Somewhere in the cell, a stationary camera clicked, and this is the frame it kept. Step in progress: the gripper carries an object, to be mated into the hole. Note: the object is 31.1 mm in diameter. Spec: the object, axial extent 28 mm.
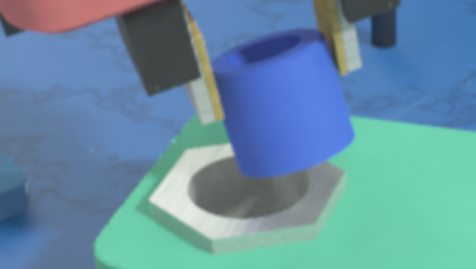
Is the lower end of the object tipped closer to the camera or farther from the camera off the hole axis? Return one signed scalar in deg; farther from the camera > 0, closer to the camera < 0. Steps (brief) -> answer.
If it were straight, the object would be seen about 59° from end-on
It's seen about 72° from end-on
Its upper end leans 72 - 59 = 13° farther from the camera, so its lower end points closer to the camera
Final answer: -13
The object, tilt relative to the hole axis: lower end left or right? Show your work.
Lower end at (296, 151)
20 mm back along its center line: (273, 78)
If it were straight, that would be at (292, 81)
The difference has a component of 18.9 px left
At about 4.01 px/mm, that's 18.9 / 4.01 = 4.7 mm
Its upper end leans asin(4.7 / 20) = 14° that way, so its lower end points right
Final answer: Right
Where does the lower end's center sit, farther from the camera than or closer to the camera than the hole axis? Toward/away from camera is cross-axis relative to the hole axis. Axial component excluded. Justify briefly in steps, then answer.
Lower end at (296, 151), hole at (248, 185)
Gap along the axis ≈ 6.7 mm
Pushed straight in, it lands at (298, 173)
Its miss has a component of 8.5 px farther from the camera
Scale that way ≈ 2.04 px/mm
Offset = 8.5 / 2.04 = 4.2 mm
Final answer: Farther
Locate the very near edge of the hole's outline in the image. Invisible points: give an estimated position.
(249, 218)
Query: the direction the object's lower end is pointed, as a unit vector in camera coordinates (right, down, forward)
[0.28, 0.88, 0.37]
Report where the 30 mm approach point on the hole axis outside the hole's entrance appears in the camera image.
(239, 81)
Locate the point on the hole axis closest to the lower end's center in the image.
(246, 162)
